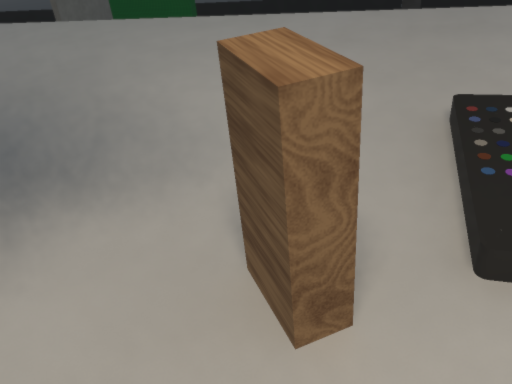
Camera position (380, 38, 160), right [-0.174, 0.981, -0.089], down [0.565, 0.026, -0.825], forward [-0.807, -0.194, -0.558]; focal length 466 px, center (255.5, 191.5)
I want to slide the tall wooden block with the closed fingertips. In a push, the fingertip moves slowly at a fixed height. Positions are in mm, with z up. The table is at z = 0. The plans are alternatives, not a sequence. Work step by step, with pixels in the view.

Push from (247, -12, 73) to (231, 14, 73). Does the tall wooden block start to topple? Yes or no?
Center of mass: (290, 194)
Path: (207, 180) to (283, 158)
The push is 73 mm up, and the edge of the base is 14 mm past the center of mass.
Tipping takes table friction over about 0.2, and most tables have more.
Answer: Yes

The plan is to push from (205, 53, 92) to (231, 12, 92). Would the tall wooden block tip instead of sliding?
Center of mass: (290, 194)
Path: (393, 79) to (276, 109)
The push is 92 mm up, and the edge of the base is 14 mm past the center of mass.
Tipping takes table friction over about 0.2, and most tables have more.
Answer: Yes
